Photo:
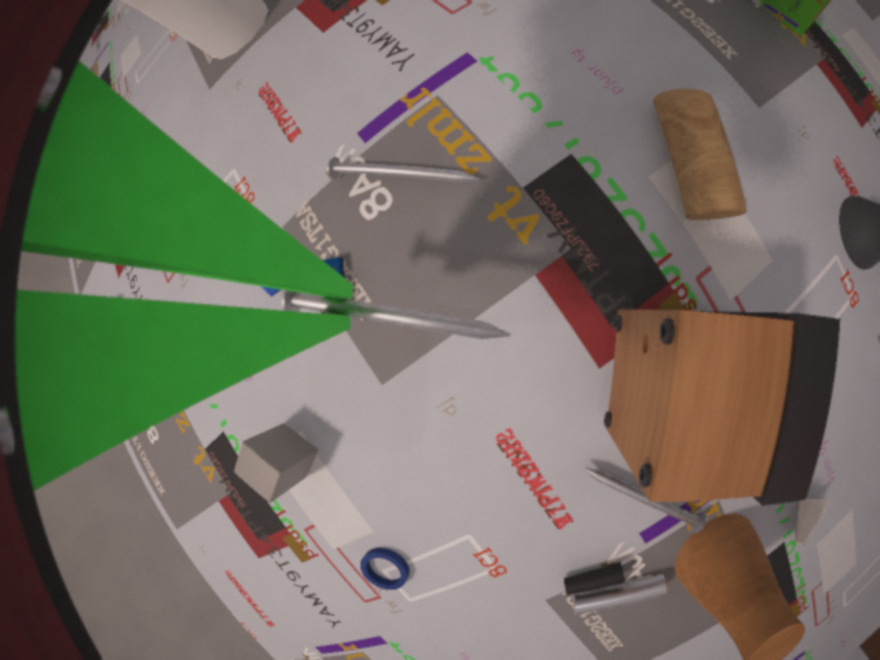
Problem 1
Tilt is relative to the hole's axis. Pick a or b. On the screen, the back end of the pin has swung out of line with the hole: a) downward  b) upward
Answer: b
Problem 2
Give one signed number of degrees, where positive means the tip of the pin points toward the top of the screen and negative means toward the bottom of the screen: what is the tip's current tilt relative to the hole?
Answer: -5.8
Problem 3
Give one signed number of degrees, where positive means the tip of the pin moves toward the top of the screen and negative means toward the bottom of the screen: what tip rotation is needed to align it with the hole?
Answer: 5.8
